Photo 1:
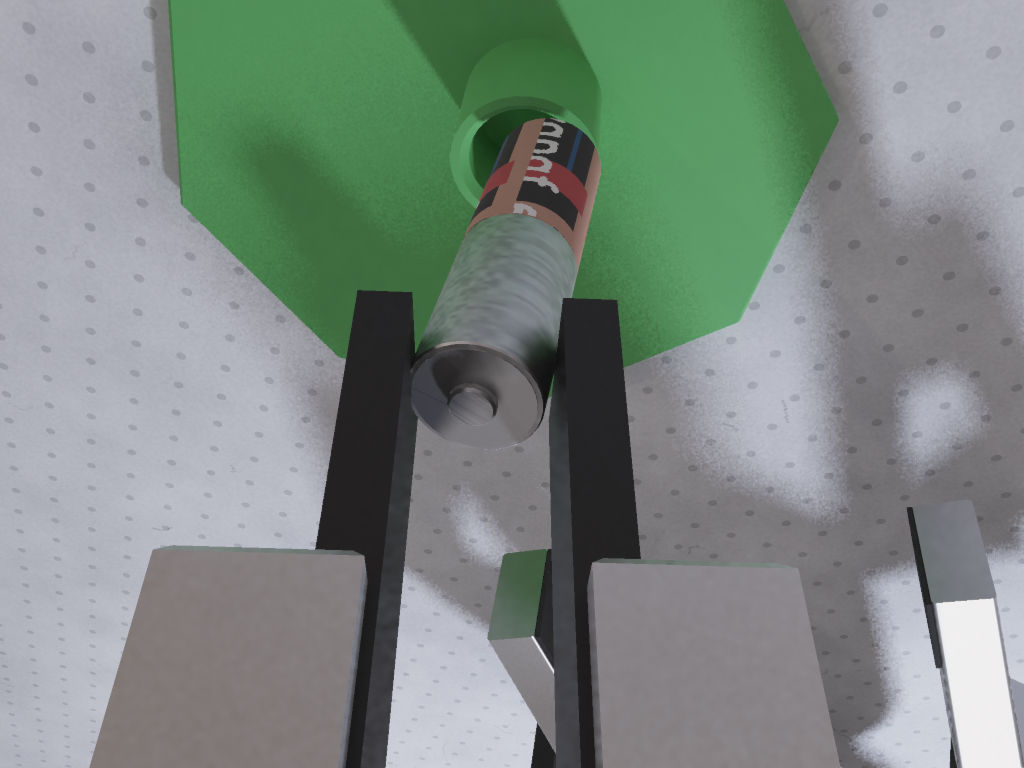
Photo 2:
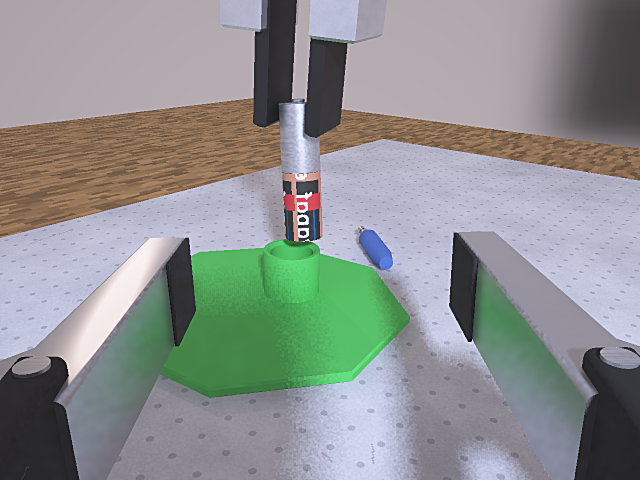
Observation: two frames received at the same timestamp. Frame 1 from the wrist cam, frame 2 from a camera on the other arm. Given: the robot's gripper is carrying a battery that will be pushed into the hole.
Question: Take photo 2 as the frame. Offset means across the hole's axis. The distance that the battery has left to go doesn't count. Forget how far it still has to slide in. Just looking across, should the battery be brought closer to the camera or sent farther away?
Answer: closer

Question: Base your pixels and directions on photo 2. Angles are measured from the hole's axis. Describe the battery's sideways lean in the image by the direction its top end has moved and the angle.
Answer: Left, 3°

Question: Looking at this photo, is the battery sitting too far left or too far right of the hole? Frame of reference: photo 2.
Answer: It's sitting too far right.

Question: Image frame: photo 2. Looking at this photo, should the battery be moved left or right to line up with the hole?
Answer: It should be moved left.

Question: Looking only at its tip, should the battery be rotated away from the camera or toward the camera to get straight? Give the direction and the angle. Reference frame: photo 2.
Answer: Away from the camera, 6°

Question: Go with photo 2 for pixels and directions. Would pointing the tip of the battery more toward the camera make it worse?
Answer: Yes
